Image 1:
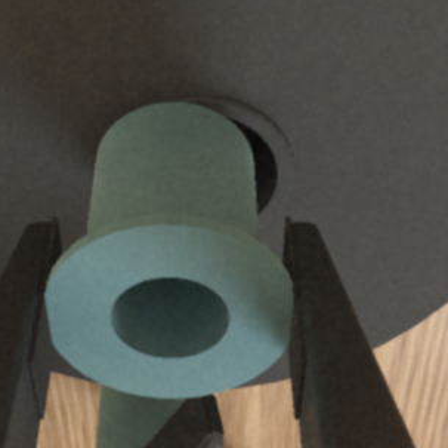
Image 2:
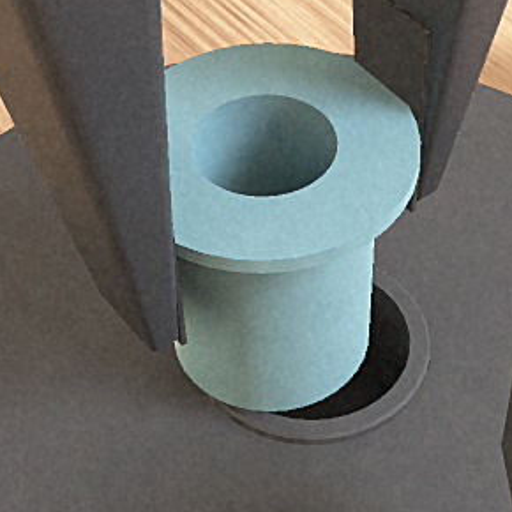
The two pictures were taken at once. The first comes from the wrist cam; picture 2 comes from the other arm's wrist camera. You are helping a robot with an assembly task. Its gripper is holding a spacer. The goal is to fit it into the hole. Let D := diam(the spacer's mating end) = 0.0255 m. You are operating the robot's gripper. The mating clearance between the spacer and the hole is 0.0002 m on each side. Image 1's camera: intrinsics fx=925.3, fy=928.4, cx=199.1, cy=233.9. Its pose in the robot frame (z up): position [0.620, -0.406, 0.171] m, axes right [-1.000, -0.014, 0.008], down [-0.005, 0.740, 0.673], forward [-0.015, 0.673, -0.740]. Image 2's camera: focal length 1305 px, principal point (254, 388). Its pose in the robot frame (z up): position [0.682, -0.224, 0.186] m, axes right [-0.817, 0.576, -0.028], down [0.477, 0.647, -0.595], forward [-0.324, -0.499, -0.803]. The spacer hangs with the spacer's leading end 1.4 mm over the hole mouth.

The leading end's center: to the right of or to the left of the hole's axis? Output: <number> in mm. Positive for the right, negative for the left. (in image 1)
-4
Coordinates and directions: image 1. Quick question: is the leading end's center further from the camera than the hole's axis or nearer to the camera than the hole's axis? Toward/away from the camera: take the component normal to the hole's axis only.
nearer
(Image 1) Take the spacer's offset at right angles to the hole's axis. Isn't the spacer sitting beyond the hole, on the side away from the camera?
No
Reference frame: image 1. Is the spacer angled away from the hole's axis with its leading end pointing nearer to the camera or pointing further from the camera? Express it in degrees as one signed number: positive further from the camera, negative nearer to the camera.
0
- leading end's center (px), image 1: (174, 167)
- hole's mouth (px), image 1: (200, 178)
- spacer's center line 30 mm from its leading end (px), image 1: (170, 302)
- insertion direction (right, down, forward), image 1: [-0.01, -0.67, 0.74]
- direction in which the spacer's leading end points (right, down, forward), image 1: [0.00, -0.67, 0.74]
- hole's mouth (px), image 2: (311, 339)
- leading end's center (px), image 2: (271, 331)
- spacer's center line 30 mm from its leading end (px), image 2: (265, 165)
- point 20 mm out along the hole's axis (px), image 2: (312, 235)
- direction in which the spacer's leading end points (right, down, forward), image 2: [0.03, 0.59, 0.81]
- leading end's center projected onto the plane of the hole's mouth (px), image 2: (271, 338)
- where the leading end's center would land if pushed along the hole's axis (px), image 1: (175, 162)
